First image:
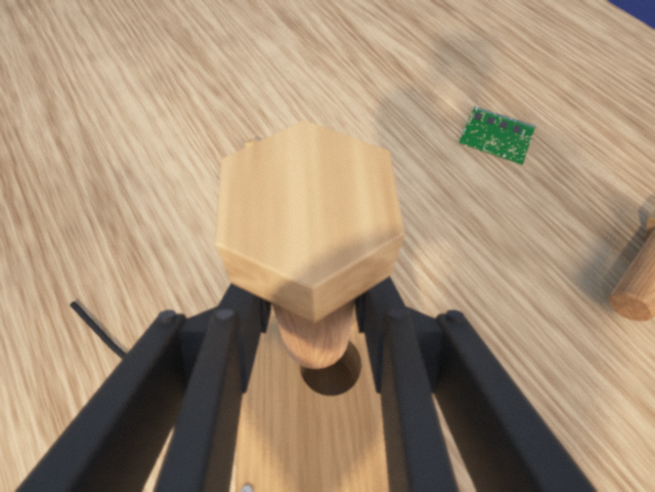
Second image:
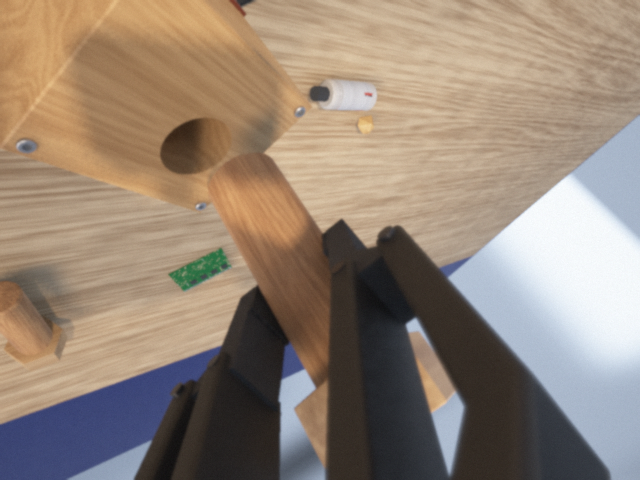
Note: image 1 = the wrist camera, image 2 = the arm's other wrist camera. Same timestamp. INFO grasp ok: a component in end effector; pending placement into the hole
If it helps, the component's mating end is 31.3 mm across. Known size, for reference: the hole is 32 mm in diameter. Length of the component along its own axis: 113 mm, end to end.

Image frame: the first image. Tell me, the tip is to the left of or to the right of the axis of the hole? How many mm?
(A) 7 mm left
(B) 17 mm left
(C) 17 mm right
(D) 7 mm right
A

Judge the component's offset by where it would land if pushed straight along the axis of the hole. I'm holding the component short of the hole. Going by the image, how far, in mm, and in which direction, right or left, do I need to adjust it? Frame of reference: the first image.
7 mm, right

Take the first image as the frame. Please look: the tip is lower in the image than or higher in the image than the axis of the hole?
Higher

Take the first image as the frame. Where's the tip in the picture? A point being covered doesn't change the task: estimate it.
[315, 336]

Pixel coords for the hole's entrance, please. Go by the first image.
[330, 363]

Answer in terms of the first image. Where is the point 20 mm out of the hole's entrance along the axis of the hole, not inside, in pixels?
[331, 353]

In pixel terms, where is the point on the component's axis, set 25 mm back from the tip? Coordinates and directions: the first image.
[314, 318]

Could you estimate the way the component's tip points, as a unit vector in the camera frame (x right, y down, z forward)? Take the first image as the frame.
[0.01, 0.49, 0.87]

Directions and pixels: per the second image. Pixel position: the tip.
[240, 177]

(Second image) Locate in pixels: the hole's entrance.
[197, 147]

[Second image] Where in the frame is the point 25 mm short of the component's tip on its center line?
[268, 221]

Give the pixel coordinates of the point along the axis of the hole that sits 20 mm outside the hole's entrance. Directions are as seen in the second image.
[215, 181]

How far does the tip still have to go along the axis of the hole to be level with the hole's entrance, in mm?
21 mm

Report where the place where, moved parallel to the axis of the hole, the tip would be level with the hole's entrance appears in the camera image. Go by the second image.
[220, 143]

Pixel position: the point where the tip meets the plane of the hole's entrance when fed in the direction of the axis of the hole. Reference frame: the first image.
[315, 348]
